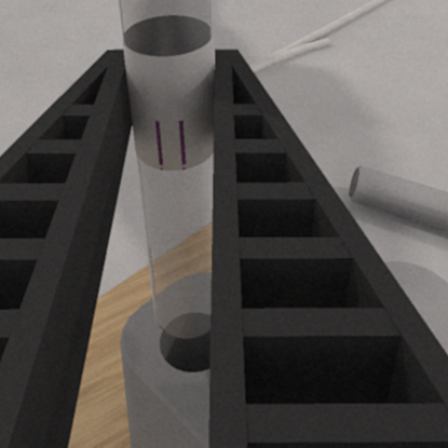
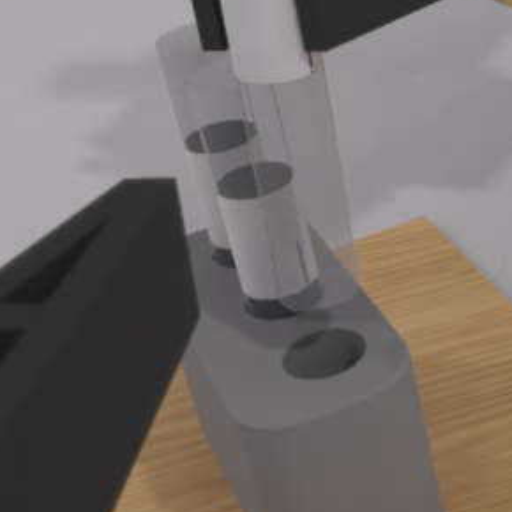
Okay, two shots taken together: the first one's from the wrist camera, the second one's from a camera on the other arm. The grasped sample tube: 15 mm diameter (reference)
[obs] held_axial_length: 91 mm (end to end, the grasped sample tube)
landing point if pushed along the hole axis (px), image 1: (190, 349)
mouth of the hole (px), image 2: (324, 353)
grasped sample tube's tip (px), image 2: (320, 294)
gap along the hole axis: 12.1 mm
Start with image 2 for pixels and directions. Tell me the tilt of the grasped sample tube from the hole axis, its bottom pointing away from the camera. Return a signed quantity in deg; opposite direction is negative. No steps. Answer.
-2
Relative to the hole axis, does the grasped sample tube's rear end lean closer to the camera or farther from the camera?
farther
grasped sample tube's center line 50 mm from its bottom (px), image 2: (275, 41)
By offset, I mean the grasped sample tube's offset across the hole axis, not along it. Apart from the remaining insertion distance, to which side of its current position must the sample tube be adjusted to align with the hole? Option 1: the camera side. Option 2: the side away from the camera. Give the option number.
1
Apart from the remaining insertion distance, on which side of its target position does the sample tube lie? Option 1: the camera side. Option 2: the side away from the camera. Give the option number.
2
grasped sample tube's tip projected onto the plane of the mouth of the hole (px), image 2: (333, 346)
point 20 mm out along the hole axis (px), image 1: (191, 275)
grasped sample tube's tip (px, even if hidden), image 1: (188, 310)
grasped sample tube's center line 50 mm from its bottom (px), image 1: (174, 123)
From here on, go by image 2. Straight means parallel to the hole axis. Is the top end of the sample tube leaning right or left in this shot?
Right.
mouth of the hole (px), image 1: (194, 340)
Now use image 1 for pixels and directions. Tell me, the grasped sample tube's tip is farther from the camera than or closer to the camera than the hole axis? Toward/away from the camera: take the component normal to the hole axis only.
closer
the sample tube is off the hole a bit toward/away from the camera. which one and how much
toward, 2.1 mm
